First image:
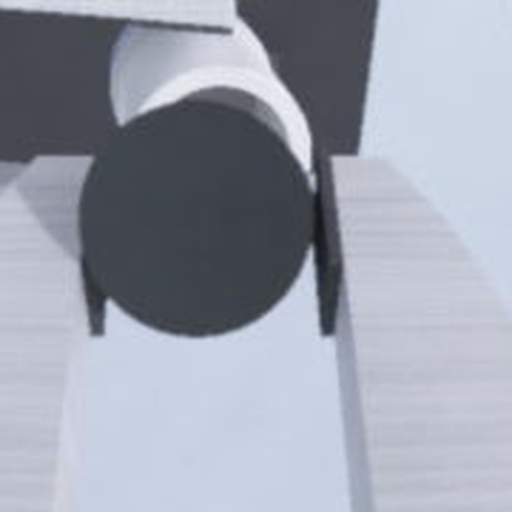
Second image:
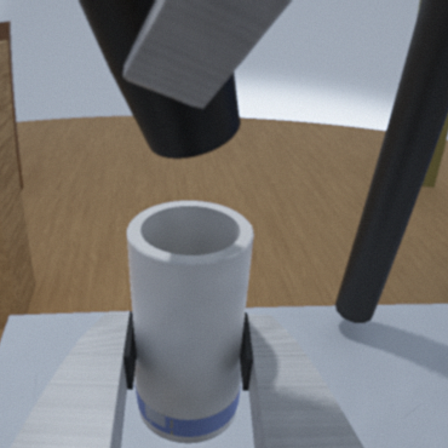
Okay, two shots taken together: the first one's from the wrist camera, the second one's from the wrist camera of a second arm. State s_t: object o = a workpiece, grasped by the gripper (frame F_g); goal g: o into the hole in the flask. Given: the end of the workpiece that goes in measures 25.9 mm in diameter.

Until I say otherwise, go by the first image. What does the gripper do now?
Tilt the workpiece's rear end 7° right and 21° away from the camera, pivoting on its tip. Then slide it straight in.
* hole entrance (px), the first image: (218, 157)
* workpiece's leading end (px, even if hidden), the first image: (238, 208)
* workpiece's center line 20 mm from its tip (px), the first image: (221, 212)
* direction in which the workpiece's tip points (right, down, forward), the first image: [0.05, -0.02, 1.00]
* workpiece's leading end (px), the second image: (193, 129)
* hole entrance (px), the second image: (190, 228)
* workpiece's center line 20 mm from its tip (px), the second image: (170, 55)
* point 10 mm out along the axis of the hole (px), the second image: (191, 194)
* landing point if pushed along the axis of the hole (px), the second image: (190, 228)
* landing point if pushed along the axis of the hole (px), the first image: (218, 157)
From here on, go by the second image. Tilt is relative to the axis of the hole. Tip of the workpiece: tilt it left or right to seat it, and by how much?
Left by 16°
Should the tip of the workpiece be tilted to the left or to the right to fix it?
The tip should be tilted to the left.
